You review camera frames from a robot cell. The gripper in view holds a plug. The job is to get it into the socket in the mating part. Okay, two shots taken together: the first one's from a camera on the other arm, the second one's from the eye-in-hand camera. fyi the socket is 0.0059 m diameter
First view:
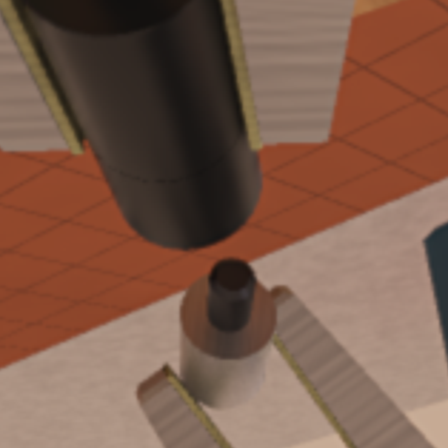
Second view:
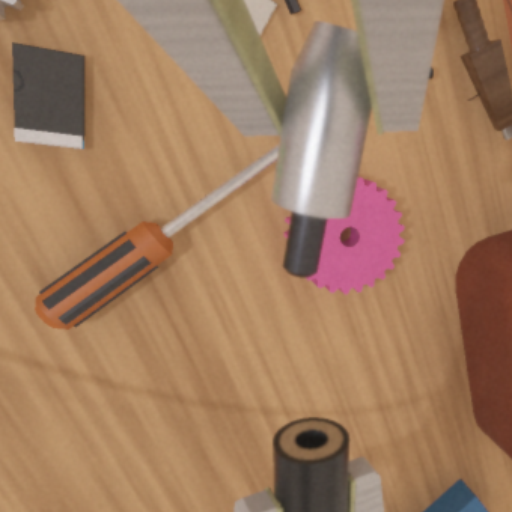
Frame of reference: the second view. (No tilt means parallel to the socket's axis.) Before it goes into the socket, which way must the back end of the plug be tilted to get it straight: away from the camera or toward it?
The back end must be tilted 2.3° toward the camera.
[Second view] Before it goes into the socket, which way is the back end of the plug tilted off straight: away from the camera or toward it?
The back end is tilted 2.3° away from the camera.
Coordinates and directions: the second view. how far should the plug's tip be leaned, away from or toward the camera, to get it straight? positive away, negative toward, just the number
+2.3°
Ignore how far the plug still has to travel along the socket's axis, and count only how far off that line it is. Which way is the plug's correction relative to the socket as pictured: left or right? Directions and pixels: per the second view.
Right
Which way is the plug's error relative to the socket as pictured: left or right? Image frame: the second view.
Left
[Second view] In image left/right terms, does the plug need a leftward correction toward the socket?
No
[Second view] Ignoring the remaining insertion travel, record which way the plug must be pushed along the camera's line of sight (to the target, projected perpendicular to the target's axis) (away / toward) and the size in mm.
Toward, 3.7 mm
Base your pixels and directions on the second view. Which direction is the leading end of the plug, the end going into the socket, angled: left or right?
left
